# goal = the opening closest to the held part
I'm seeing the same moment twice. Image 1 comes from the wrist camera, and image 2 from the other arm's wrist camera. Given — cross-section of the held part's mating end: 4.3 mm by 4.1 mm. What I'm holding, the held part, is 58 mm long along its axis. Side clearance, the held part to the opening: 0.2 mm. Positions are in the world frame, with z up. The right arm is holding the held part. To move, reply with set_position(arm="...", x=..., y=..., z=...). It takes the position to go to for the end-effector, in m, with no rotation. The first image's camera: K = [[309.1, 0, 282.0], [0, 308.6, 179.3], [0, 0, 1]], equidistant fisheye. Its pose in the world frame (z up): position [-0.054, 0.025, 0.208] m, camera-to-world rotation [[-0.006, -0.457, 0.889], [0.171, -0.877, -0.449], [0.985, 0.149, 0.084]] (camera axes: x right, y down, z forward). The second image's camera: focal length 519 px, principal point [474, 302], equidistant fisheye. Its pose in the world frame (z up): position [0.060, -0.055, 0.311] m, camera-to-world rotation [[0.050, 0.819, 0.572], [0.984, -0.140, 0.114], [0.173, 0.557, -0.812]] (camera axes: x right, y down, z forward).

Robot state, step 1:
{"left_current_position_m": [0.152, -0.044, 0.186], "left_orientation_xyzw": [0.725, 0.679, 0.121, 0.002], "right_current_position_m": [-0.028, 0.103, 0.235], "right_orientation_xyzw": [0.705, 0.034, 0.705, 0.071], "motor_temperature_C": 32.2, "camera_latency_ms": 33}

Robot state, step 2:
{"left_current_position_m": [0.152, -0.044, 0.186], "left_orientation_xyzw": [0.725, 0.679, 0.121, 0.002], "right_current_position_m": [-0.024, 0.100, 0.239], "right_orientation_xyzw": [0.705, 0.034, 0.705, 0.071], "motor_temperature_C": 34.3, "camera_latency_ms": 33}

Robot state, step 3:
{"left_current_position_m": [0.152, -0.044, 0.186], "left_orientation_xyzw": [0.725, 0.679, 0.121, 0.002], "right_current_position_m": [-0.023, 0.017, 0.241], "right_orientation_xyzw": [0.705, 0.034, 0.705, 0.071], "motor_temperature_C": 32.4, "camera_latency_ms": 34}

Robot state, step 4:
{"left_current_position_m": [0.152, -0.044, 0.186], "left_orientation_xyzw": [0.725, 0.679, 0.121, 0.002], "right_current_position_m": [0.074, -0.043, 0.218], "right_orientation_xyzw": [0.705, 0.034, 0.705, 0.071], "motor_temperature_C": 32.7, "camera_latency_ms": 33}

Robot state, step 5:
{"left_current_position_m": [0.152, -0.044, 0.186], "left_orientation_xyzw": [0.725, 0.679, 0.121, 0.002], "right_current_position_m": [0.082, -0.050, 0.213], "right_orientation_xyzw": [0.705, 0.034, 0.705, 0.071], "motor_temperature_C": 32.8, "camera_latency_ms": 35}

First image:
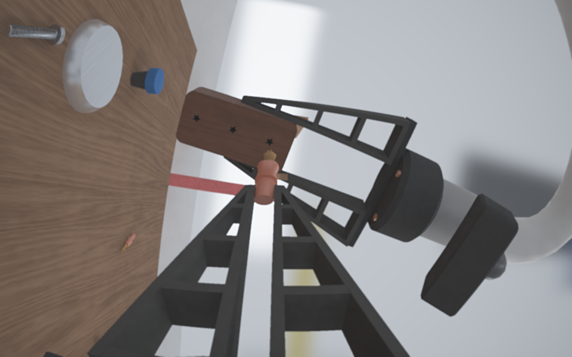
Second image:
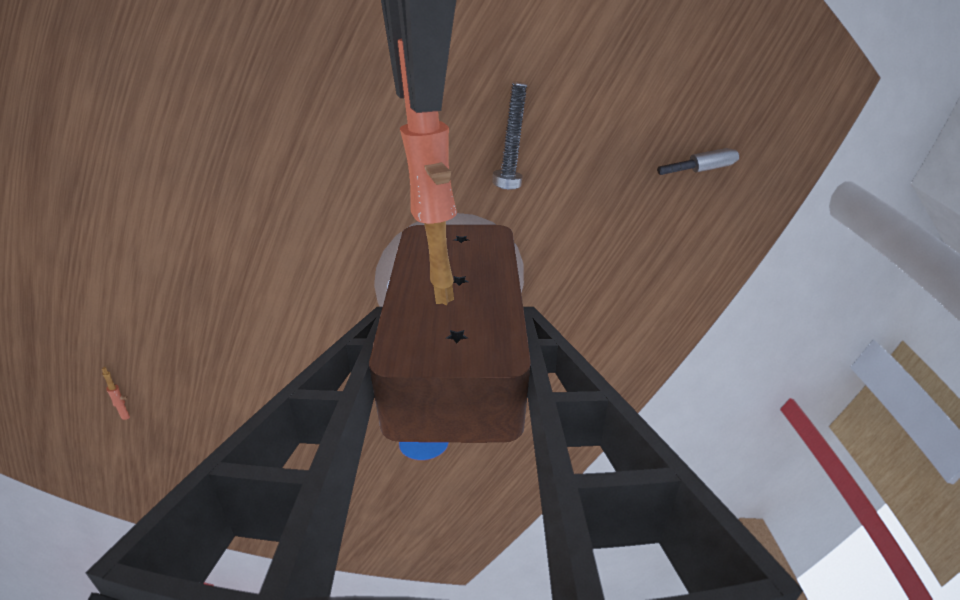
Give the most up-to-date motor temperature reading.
32.8 C
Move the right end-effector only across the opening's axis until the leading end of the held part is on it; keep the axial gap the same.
set_position(arm="right", x=0.082, y=-0.047, z=0.212)
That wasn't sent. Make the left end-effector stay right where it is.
set_position(arm="left", x=0.152, y=-0.044, z=0.186)
